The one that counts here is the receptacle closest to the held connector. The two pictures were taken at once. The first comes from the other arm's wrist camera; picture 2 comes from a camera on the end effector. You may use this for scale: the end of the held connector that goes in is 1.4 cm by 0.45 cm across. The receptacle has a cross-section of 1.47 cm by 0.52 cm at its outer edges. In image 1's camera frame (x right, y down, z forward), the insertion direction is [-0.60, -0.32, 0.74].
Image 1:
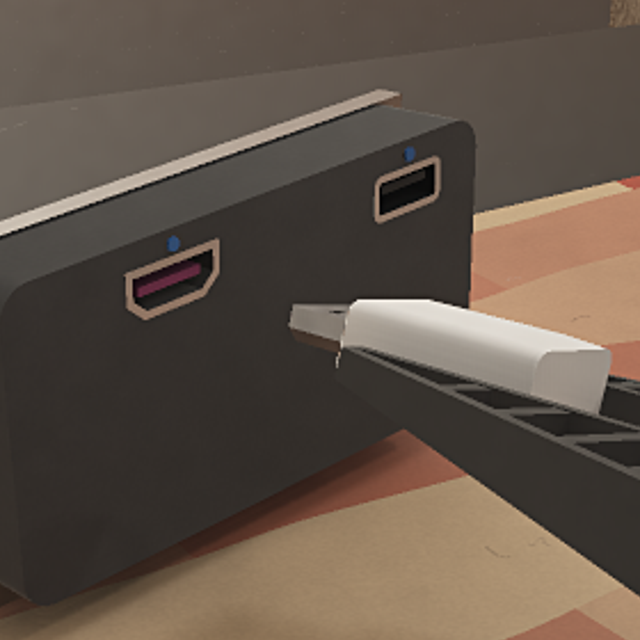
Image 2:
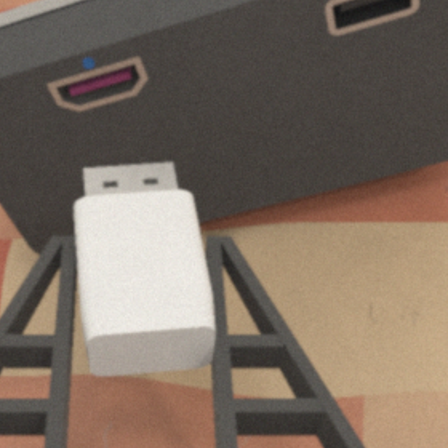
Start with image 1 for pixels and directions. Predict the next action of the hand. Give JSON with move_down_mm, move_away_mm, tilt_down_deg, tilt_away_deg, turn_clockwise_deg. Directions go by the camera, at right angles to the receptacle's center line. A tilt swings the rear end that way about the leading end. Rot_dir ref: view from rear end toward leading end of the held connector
{"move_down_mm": 1.1, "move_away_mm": -4.4, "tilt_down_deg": 2, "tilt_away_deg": -4, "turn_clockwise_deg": -18}
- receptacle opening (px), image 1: [173, 281]
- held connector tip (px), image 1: [322, 322]
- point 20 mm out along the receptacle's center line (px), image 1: [283, 318]
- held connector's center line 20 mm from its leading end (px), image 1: [458, 360]
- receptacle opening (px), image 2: [100, 87]
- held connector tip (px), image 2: [128, 174]
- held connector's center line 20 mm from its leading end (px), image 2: [140, 270]
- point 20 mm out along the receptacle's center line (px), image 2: [99, 165]
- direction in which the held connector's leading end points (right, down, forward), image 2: [-0.10, -0.77, 0.63]
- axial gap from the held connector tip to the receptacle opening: 22.4 mm
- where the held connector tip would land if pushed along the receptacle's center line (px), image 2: [125, 85]
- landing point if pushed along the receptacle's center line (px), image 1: [197, 281]
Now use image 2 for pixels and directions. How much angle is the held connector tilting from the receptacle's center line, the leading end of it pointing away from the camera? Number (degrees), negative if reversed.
+1
